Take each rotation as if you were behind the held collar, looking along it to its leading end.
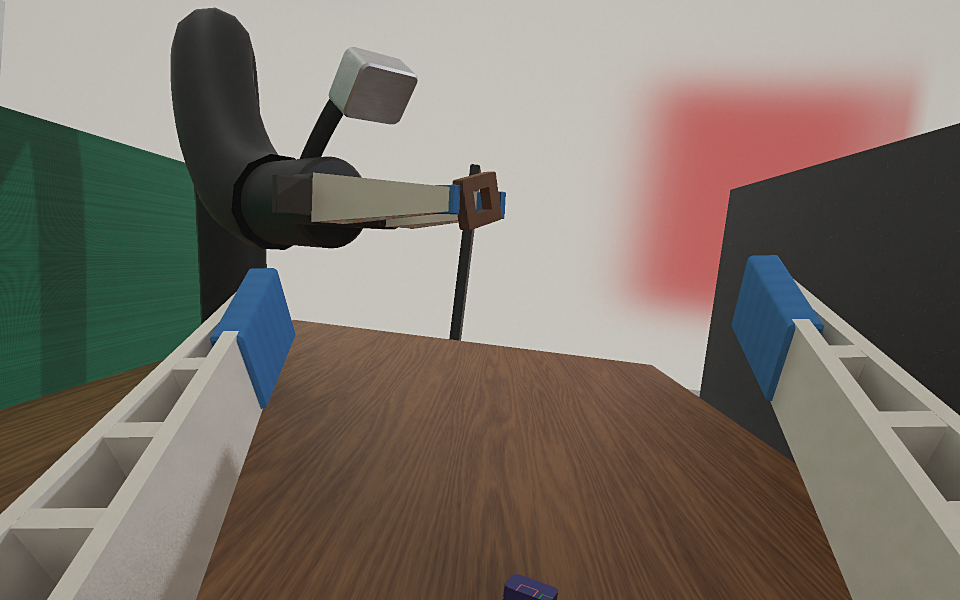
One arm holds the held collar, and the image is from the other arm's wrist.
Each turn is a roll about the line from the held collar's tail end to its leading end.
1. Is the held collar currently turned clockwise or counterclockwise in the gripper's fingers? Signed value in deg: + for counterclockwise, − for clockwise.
-17
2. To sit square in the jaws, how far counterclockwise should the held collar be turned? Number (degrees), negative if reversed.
17
